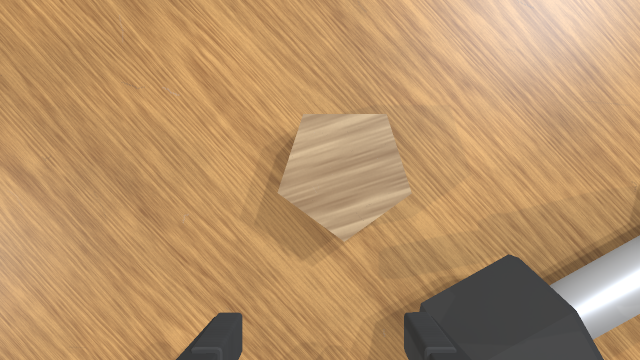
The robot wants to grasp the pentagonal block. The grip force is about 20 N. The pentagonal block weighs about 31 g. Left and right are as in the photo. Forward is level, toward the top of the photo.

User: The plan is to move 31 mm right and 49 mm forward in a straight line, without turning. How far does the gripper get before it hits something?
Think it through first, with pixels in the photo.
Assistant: Path of the gripper's tip: (323, 332) to (412, 194)
Height above the table: 51 mm to 51 mm
Nothing is in the way.
Answer: All the way
